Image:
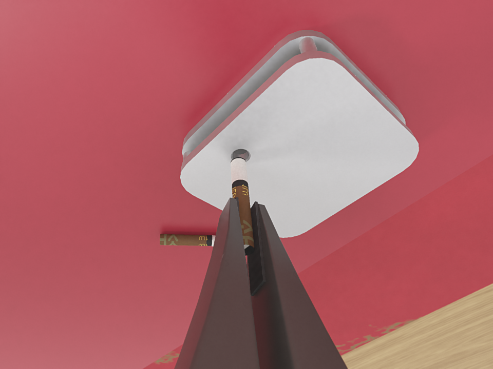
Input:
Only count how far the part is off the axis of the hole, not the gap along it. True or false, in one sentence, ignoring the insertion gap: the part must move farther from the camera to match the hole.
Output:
False, it must not move farther from the camera.
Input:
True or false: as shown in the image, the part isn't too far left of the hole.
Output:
False
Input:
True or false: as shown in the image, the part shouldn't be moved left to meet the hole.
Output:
True
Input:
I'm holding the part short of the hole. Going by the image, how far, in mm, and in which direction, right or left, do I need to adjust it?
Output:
1.0 mm, right
